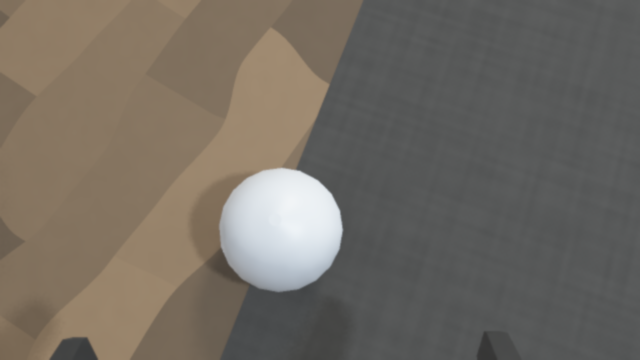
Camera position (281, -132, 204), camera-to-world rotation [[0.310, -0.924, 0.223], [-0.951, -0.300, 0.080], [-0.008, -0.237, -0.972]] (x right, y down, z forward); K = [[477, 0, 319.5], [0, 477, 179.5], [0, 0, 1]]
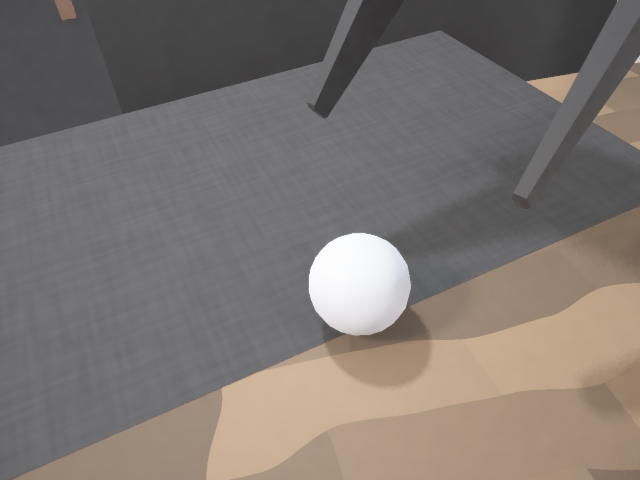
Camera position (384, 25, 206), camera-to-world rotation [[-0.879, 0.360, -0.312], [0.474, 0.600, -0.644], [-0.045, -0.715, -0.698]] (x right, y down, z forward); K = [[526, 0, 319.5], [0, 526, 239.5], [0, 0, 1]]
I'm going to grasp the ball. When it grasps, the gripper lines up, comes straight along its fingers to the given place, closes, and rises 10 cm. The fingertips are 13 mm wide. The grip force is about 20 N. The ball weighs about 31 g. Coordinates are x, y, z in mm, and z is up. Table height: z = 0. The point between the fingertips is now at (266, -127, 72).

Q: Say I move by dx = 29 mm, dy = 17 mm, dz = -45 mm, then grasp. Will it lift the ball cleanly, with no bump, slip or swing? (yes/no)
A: yes

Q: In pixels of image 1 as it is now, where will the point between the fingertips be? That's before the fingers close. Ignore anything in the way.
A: (277, 240)

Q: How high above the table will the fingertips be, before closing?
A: 27 mm

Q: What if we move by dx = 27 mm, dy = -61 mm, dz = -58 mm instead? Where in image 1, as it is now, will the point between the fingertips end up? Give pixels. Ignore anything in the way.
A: (471, 311)

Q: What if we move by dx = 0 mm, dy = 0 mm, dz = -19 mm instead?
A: (291, 339)
